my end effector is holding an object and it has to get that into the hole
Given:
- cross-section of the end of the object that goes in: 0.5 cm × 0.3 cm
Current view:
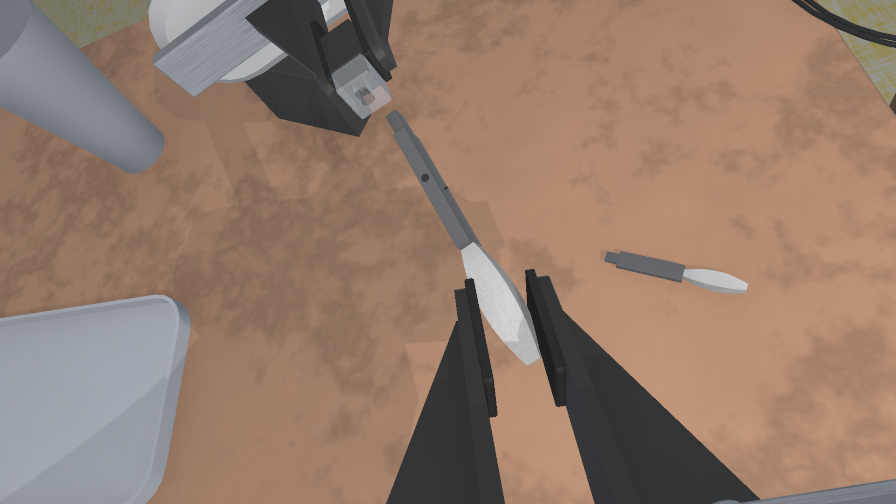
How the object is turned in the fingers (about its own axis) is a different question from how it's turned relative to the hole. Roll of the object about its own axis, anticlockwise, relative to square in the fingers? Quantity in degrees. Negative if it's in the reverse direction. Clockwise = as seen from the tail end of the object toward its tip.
22
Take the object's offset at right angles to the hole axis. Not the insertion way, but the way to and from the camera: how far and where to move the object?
1.6 mm farther from the camera
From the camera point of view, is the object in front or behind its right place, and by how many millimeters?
In front, 1.6 mm
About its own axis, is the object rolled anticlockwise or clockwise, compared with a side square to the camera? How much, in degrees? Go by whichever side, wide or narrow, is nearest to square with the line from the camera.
anticlockwise, 13°
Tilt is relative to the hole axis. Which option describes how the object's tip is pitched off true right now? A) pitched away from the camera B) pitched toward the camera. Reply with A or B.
B
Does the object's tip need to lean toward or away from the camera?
It needs to lean away from the camera.
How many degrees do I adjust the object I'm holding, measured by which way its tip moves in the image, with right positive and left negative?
8°
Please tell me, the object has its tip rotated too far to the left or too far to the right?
Too far to the left.
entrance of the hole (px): x=365, y=96
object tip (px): x=394, y=116
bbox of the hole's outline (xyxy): [354, 87, 375, 105]
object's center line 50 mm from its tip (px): x=500, y=299
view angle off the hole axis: 38°
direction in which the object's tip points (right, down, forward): [-0.46, -0.83, 0.32]
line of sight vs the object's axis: 58°
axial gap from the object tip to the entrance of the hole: 12.3 mm
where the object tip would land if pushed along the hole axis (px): x=382, y=84
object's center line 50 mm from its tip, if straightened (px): x=460, y=286
